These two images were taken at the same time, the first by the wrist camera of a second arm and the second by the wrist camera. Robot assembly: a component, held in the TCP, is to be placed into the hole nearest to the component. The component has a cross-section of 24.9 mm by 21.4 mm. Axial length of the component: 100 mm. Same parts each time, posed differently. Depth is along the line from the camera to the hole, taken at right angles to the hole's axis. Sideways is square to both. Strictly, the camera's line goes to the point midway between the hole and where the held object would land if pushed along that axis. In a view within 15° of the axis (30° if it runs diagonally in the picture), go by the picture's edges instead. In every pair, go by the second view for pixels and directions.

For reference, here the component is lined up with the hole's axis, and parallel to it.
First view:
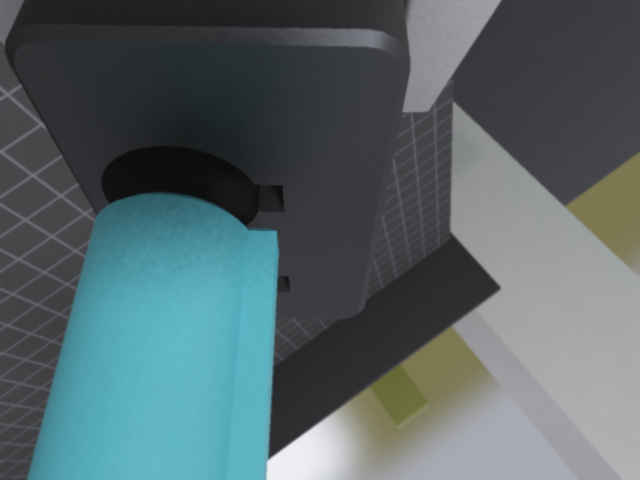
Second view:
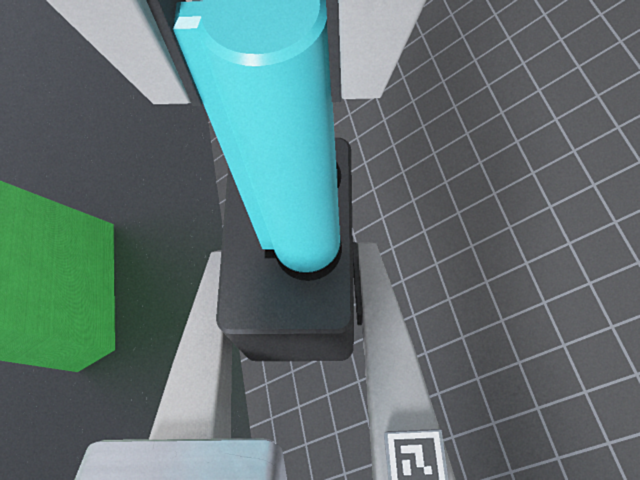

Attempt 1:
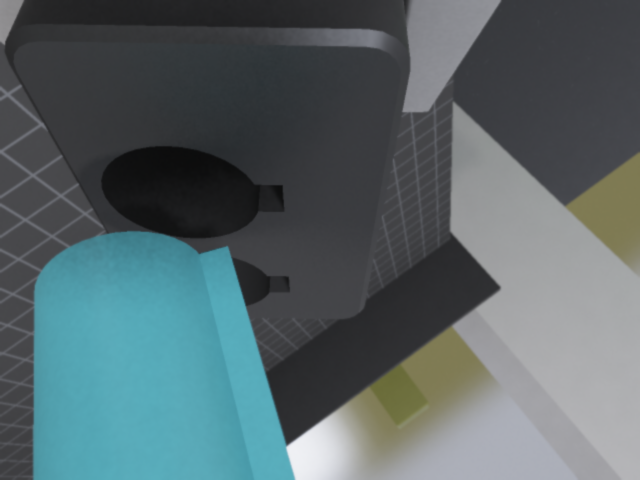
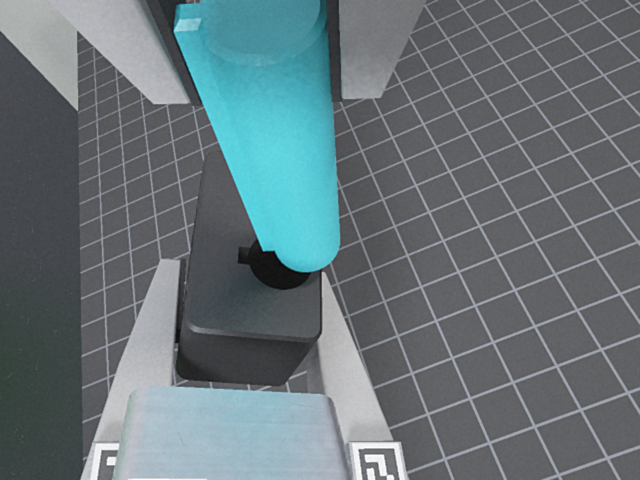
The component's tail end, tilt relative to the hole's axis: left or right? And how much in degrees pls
14° left
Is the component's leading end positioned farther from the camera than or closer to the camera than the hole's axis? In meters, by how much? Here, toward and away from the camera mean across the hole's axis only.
0.0021 m farther
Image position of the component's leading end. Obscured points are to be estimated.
x=307, y=241
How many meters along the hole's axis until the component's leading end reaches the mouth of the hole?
0.0139 m
